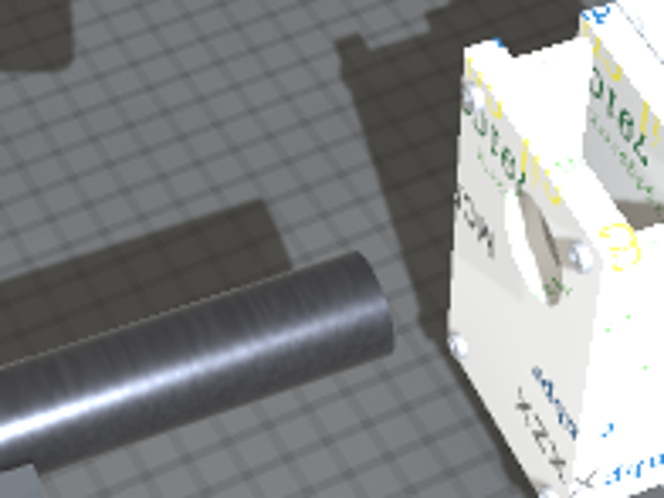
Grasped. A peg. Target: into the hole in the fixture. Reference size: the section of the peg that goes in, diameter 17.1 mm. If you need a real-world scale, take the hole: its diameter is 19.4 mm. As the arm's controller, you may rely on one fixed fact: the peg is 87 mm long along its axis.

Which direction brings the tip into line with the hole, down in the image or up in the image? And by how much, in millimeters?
up, 0.3 mm
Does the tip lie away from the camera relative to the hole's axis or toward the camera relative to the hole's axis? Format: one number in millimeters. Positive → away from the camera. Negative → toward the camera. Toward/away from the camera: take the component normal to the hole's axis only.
-1.0
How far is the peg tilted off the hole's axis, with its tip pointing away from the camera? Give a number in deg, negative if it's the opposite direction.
0
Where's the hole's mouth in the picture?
(532, 246)
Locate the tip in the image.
(371, 303)
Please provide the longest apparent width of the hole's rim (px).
125 px
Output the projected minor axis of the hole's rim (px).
42 px
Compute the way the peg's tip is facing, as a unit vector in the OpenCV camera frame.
[0.93, -0.30, 0.23]
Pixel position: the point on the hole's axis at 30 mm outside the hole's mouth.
(355, 306)
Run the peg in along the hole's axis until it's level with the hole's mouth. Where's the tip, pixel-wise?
(535, 247)
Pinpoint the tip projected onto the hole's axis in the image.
(369, 302)
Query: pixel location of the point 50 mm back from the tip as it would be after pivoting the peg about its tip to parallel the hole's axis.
(59, 408)
